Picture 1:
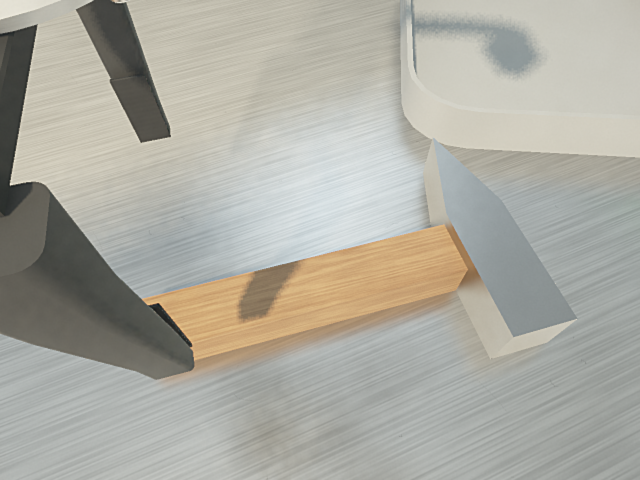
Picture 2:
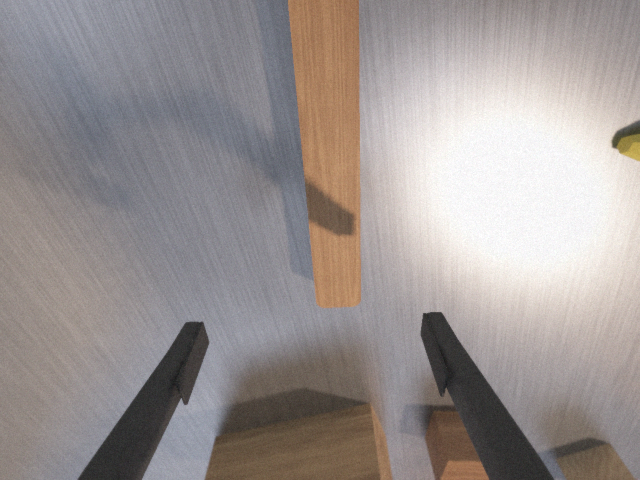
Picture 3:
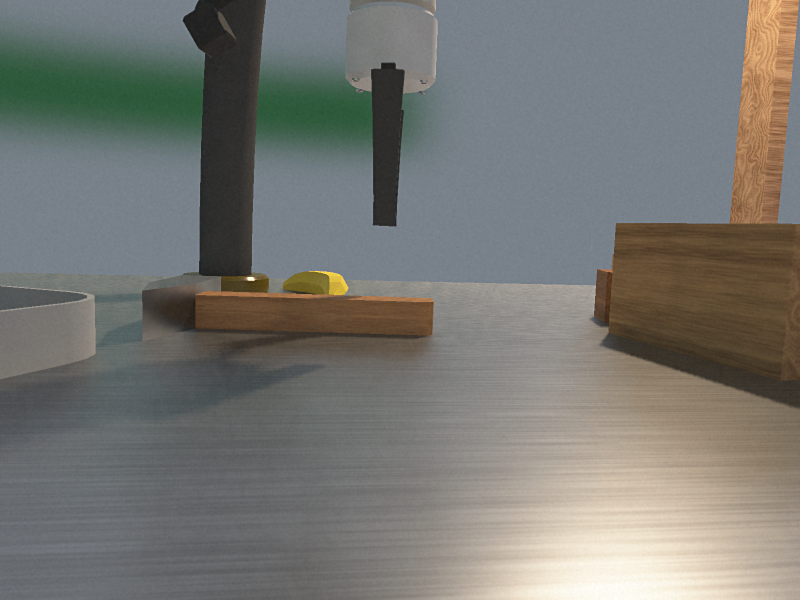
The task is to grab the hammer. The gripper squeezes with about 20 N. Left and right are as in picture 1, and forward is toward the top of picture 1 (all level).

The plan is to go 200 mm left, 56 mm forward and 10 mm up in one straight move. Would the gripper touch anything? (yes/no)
no
